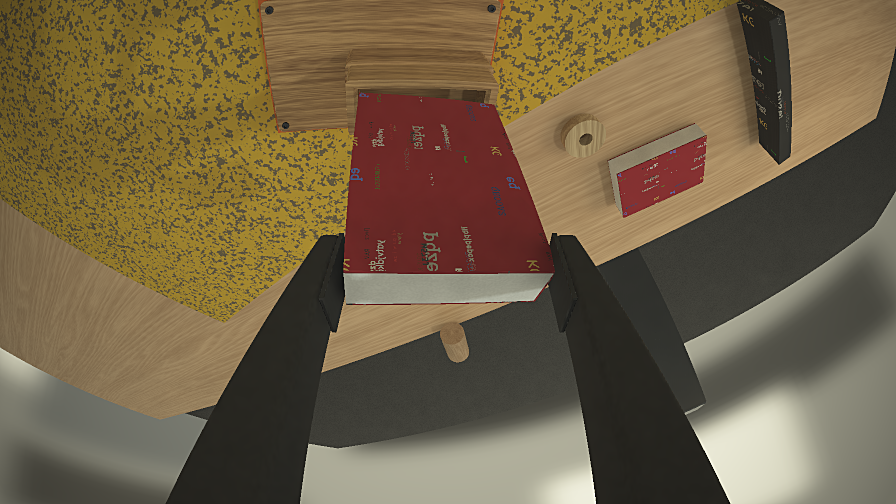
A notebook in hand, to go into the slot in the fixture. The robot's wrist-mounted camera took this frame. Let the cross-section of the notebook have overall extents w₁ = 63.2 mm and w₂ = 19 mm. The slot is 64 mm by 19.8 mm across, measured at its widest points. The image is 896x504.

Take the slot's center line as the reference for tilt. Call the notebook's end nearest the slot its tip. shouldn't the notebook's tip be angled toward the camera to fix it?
no

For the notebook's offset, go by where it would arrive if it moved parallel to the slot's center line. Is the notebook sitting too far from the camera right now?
No

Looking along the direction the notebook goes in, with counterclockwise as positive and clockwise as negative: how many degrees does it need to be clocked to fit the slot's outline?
4°

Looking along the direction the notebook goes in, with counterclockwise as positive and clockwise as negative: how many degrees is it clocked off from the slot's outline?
-4°

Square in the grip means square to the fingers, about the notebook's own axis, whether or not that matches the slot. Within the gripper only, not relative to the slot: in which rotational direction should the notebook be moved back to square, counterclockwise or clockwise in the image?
Counterclockwise

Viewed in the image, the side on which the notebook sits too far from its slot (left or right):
Right

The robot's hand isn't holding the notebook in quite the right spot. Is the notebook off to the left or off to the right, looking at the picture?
It's off to the right.
